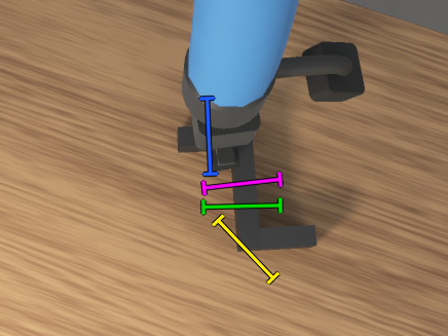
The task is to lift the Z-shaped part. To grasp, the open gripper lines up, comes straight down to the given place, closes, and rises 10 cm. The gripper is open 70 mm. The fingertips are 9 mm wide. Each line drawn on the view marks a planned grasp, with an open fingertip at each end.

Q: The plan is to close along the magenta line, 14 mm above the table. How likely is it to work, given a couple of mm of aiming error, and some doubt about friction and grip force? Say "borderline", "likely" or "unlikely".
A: likely
